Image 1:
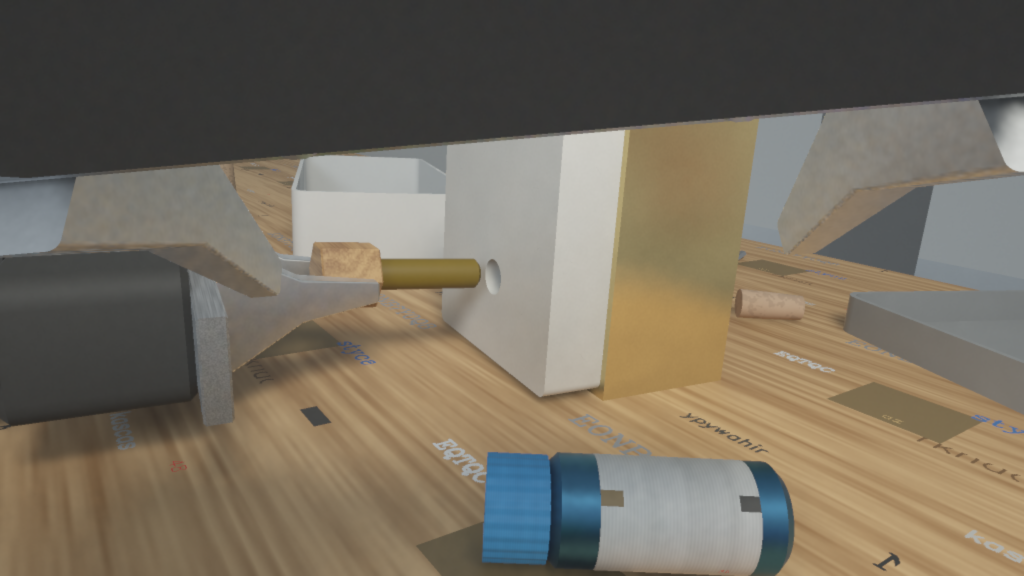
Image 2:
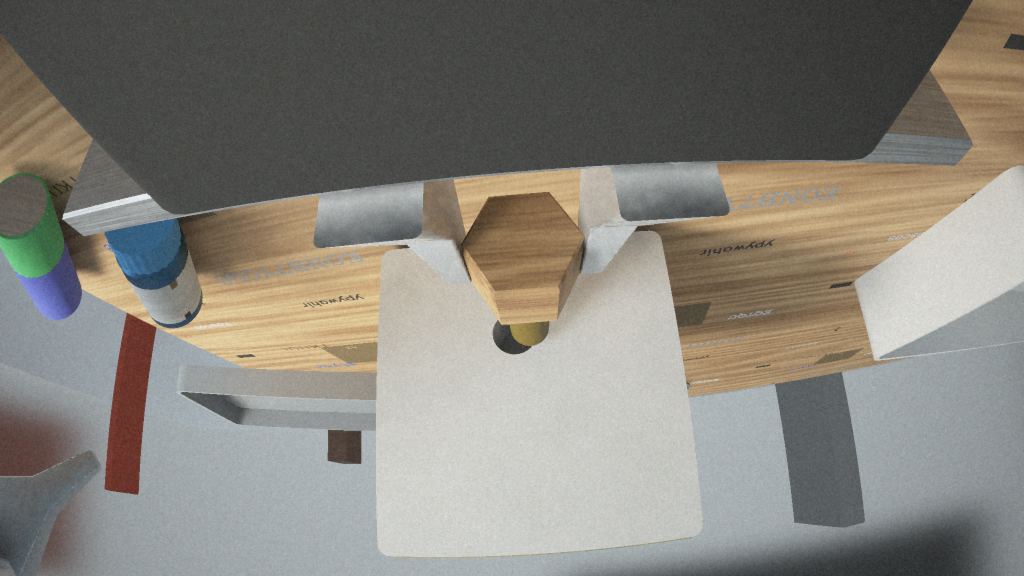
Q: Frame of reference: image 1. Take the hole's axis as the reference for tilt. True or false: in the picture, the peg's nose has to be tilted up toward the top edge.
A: True
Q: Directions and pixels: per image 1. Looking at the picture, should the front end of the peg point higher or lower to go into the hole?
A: higher
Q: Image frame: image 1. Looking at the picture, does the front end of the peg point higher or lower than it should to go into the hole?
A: lower
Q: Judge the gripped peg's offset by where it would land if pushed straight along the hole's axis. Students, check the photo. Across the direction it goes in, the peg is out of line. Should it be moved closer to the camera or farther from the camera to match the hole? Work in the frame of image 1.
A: Closer
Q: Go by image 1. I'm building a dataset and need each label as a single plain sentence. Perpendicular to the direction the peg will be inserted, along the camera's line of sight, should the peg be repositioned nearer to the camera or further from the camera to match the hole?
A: It should be repositioned nearer to the camera.
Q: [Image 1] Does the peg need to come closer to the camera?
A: Yes.
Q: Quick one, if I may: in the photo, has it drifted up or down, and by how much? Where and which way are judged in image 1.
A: Up, 1.6 mm
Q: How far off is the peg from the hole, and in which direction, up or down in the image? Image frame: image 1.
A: 1.6 mm up
